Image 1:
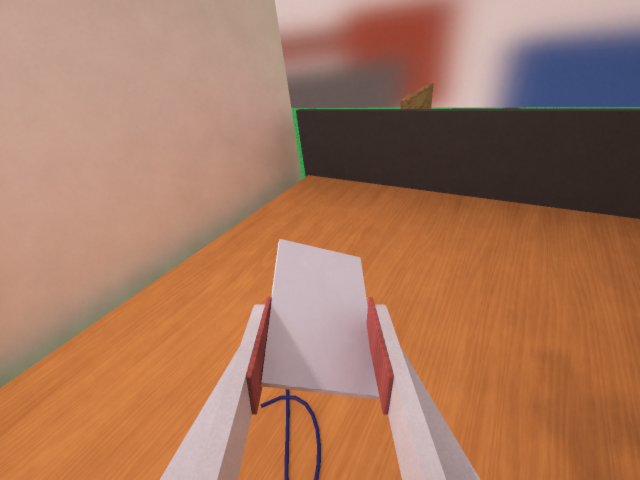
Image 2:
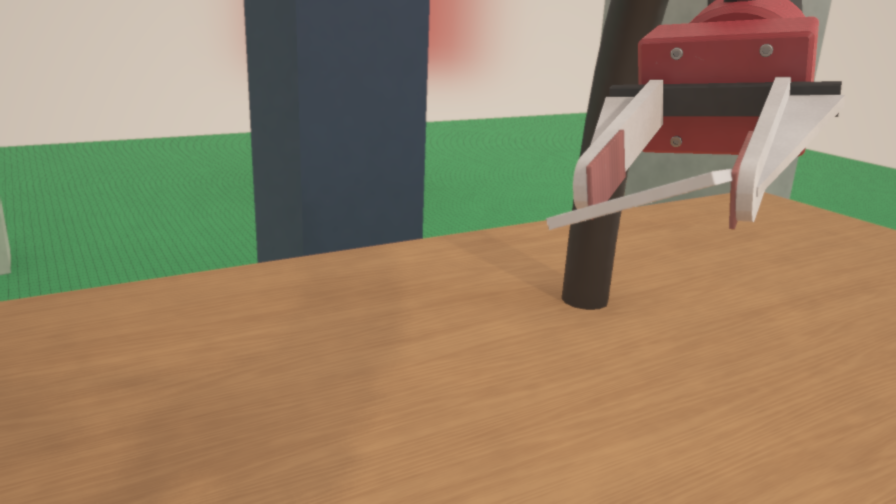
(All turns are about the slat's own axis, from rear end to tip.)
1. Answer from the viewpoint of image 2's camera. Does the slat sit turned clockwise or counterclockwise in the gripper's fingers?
counterclockwise
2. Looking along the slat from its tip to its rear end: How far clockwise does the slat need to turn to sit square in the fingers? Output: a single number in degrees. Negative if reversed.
+19
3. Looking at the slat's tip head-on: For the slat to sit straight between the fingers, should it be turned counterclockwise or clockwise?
clockwise
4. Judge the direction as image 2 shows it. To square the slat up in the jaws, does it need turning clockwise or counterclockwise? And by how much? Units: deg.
19° clockwise
